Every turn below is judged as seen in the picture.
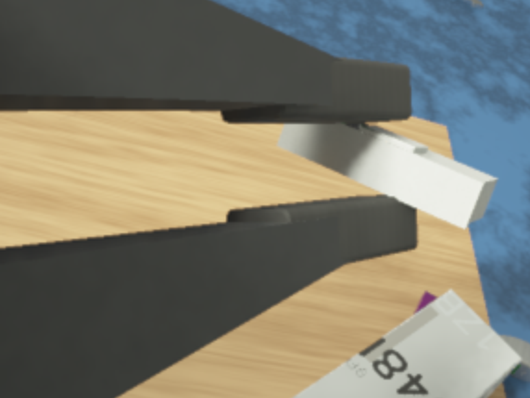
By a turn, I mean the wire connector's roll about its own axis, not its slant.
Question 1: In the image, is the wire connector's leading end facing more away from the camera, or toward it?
away
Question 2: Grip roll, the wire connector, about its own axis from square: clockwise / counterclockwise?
clockwise
